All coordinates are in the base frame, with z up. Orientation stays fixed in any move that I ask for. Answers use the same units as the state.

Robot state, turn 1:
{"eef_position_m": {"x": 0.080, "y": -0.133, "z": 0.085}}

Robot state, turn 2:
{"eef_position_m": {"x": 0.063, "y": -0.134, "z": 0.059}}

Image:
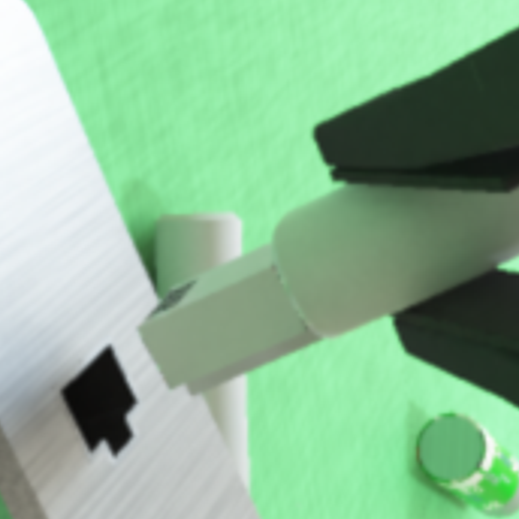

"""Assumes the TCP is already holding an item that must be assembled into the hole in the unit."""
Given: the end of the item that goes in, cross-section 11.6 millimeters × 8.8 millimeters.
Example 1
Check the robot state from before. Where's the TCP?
{"x": 0.063, "y": -0.134, "z": 0.059}
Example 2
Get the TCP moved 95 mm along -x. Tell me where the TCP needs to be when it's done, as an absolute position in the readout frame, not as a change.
{"x": -0.032, "y": -0.134, "z": 0.059}
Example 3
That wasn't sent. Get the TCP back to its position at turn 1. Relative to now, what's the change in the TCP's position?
{"x": 0.017, "y": 0.001, "z": 0.026}
